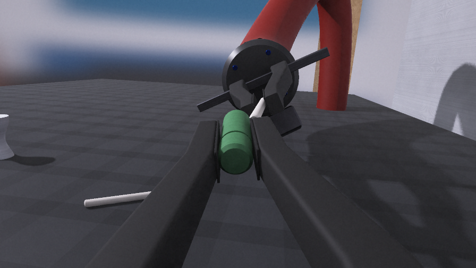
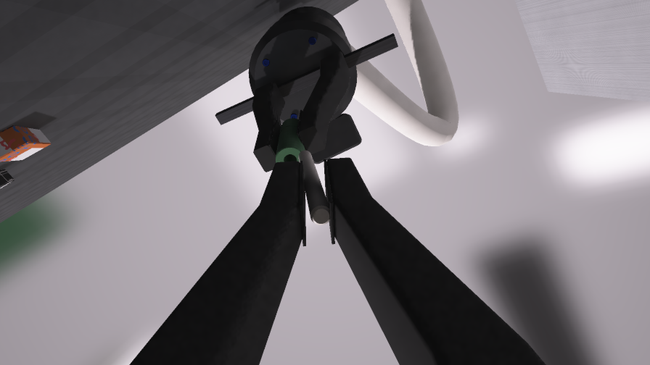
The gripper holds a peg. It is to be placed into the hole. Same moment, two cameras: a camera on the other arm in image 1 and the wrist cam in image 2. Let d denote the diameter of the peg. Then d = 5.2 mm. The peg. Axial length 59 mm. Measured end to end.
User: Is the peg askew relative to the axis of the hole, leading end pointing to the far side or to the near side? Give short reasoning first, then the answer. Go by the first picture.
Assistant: Leading end at x=253, y=120
50 mm back along its center line: x=262, y=103
If it were straight, that would be at x=250, y=91
The difference has a component of 11.3 px to the far side
At about 1.49 px/mm, that's 11.3 / 1.49 = 7.6 mm
Its tail end leans asin(7.6 / 50) = 9° that way, so its leading end points to the near side
Answer: Near side
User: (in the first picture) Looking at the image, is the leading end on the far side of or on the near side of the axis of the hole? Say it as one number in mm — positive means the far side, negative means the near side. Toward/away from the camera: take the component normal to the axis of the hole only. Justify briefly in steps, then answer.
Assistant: Leading end at x=253, y=120, hole at x=236, y=122
Gap along the axis ≈ 7.7 mm
Pushed straight in, it lands at x=254, y=126
Its miss has a component of 4.7 px to the far side
Scale that way ≈ 2.05 px/mm
Offset = 4.7 / 2.05 = 2.3 mm
Answer: 2.3
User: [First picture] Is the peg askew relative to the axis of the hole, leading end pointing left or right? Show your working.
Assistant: Leading end at x=253, y=120
50 mm back along its center line: x=262, y=103
If it were straight, that would be at x=250, y=91
The difference has a component of 11.8 px right
At about 1.54 px/mm, that's 11.8 / 1.54 = 7.7 mm
Its tail end leans asin(7.7 / 50) = 9° that way, so its leading end points left
Answer: Left
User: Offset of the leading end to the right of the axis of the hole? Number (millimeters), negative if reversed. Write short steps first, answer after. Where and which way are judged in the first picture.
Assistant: Leading end at x=253, y=120, hole at x=236, y=122
Gap along the axis ≈ 7.7 mm
Pushed straight in, it lands at x=254, y=126
Its miss has a component of 17.5 px right
Scale that way ≈ 2.22 px/mm
Offset = 17.5 / 2.22 = 7.9 mm
Answer: 7.9
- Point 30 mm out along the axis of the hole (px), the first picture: x=237, y=102
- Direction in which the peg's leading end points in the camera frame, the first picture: [-0.17, 0.27, -0.95]
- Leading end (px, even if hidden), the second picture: x=304, y=156
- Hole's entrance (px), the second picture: x=290, y=160
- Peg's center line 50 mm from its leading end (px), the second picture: x=317, y=202
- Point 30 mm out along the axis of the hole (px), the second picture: x=286, y=199
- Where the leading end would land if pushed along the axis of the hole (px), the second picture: x=304, y=148
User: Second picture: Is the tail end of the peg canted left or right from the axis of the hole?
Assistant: Right
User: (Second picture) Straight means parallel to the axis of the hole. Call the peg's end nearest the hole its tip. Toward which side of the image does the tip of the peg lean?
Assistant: Left
